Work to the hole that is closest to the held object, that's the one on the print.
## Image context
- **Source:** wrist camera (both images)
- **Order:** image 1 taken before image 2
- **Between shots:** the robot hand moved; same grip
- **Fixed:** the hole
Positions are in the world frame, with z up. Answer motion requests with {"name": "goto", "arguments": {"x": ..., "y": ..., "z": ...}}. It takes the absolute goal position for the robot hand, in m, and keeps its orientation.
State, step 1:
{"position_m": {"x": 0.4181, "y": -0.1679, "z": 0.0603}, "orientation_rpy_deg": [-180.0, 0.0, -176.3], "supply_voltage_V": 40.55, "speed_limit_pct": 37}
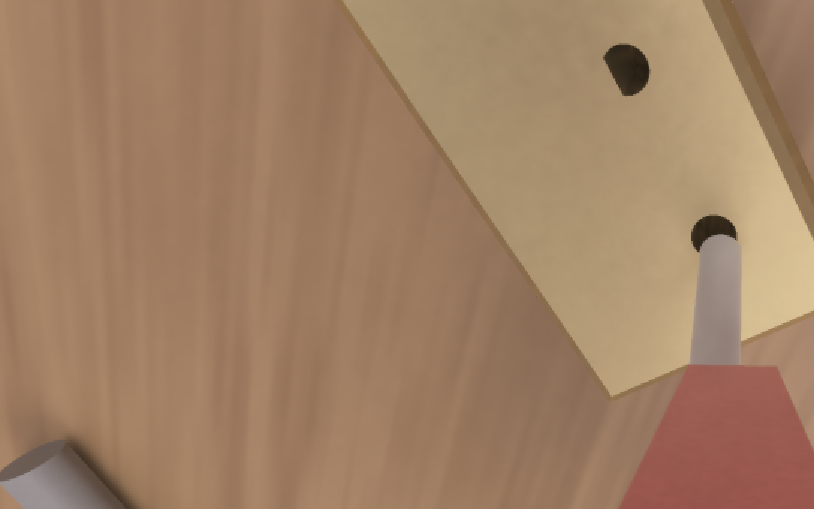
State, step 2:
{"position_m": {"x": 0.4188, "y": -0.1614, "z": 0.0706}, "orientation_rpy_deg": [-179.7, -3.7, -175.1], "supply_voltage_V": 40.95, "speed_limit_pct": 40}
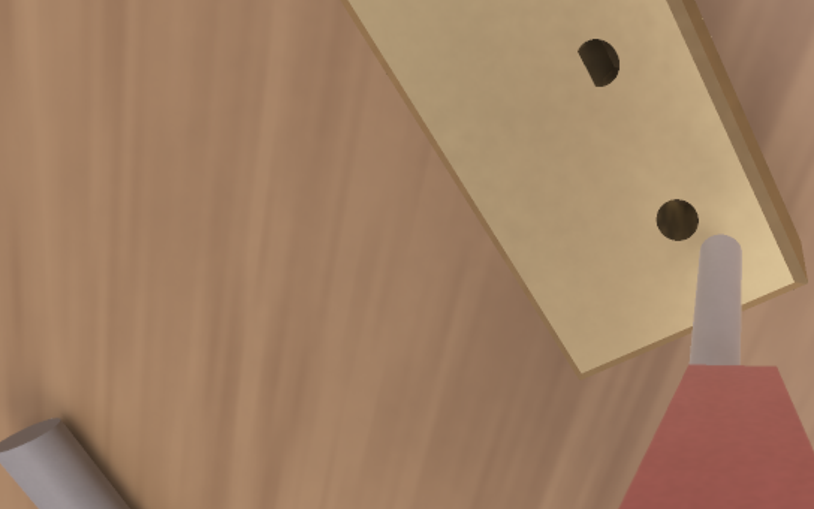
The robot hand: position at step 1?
{"x": 0.4181, "y": -0.1679, "z": 0.0603}
